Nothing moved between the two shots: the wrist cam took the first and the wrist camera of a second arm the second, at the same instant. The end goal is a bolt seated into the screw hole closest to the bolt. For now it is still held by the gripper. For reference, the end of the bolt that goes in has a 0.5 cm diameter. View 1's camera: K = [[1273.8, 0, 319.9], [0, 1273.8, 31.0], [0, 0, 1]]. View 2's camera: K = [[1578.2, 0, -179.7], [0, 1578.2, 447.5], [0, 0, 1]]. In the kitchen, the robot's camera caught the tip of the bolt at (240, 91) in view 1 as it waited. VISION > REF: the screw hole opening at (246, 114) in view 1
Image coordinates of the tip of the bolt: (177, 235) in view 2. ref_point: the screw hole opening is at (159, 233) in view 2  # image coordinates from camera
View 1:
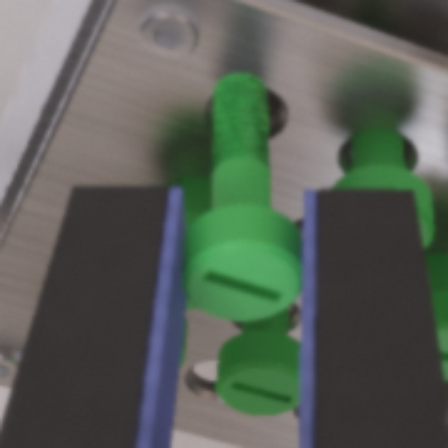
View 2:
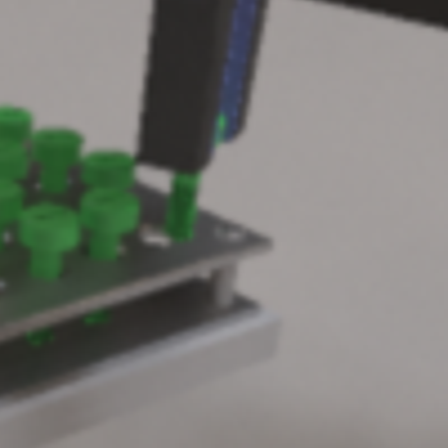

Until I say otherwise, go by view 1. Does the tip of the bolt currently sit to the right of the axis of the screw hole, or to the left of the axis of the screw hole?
left

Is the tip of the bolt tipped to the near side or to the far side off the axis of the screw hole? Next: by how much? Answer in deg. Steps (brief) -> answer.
Tip at (240, 91)
20 mm back along its center line: (243, 265)
If it were straight, that would be at (226, 267)
The difference has a component of 2.9 px to the near side
At about 8.17 px/mm, that's 2.9 / 8.17 = 0.4 mm
Its tail end leans asin(0.4 / 20) = 1° that way, so its tip points to the far side
Answer: far side, 1°

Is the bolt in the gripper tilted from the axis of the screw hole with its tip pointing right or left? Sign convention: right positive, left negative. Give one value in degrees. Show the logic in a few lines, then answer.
Tip at (240, 91)
20 mm back along its center line: (243, 265)
If it were straight, that would be at (226, 267)
The difference has a component of 16.9 px right
At about 12.82 px/mm, that's 16.9 / 12.82 = 1.3 mm
Its tail end leans asin(1.3 / 20) = 4° that way, so its tip points left
Answer: -4

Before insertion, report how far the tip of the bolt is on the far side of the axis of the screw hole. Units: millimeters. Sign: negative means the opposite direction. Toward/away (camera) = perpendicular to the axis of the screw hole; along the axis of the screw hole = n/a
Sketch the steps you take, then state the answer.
View 1: tip at (240, 91), screw hole at (246, 114)
View 2: tip at (177, 235), screw hole at (159, 233)
Let g be the gap along the axis, d the offset away from view 1's camera, and s the offset to the right in view 1
s ≈ -0.8 mm
In view 1 it looks -2.0 mm out along the axis: 0.7 g + 0.71 d = -2.0
In view 2 it looks 3.1 mm across the axis (right is positive): -0.93 d - 0.36 s = 3.1
Solving: g = 0.2 mm, d = -3.0 mm
Answer: -3.0

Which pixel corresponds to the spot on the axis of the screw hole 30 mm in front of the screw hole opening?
(226, 398)

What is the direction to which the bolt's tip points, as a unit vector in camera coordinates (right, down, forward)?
[-0.06, -0.64, 0.77]

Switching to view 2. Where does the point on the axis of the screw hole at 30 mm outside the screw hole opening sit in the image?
(184, 64)

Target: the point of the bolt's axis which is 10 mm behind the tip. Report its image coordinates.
(185, 182)

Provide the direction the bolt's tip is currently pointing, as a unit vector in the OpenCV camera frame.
[0.00, 0.82, 0.57]

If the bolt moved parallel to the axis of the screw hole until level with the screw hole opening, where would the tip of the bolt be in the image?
(177, 236)

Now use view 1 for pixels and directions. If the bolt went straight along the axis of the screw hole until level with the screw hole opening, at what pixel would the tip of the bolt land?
(240, 89)

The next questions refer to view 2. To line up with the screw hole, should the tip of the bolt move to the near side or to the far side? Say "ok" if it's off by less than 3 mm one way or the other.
ok

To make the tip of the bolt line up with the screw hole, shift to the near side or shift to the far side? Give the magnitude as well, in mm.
far side, 0.4 mm
